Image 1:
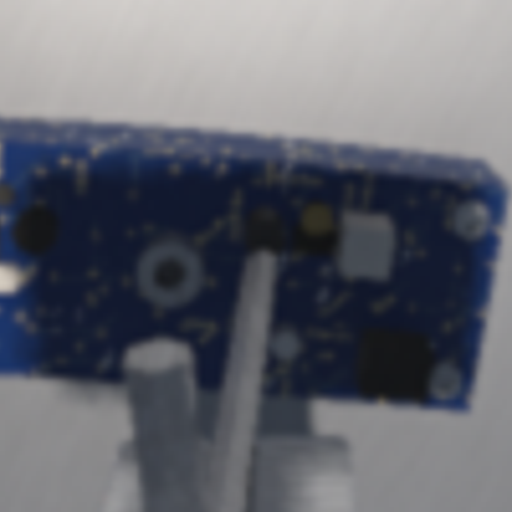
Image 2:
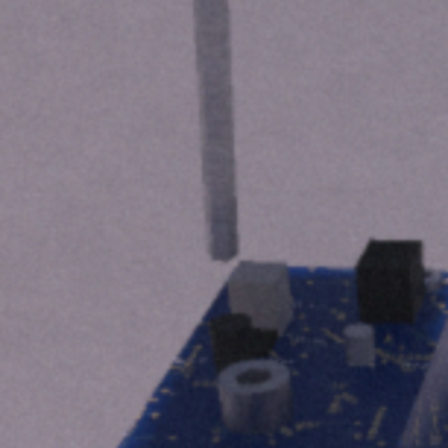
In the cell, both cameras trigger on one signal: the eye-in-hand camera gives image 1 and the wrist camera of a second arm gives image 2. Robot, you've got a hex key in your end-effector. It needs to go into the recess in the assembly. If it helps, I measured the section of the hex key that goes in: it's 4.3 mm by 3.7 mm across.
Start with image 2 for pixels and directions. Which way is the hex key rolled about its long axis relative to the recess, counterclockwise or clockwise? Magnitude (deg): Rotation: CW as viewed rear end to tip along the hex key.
Hard to tell from this view: probably between 12° clockwise and 28° counterclockwise. I'd look again from closer, or from another side.
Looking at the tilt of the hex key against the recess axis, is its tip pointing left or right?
Left
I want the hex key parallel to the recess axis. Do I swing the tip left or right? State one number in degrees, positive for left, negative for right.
-5
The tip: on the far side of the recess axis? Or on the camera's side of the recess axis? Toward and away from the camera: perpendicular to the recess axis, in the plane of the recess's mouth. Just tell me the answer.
Far side
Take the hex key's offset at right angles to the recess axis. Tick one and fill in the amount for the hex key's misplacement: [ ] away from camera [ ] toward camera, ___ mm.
Away from camera, 13.6 mm
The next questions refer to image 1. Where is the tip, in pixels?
[262, 264]
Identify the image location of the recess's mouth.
[169, 274]
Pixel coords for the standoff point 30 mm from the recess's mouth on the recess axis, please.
[158, 351]
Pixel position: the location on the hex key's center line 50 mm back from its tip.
[231, 469]
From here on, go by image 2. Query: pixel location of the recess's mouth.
[253, 376]
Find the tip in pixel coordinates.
[222, 255]
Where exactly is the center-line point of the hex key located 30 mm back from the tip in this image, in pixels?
[212, 39]
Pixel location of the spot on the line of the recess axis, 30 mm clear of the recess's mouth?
[224, 158]
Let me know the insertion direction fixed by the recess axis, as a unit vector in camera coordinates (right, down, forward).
[0.03, 0.83, 0.56]
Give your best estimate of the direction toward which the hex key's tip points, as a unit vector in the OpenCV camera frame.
[-0.07, 0.77, 0.63]
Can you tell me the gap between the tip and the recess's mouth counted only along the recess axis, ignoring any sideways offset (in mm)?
11.6 mm
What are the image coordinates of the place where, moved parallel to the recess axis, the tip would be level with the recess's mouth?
[233, 333]
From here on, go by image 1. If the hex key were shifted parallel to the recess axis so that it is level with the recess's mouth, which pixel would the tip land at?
[260, 240]
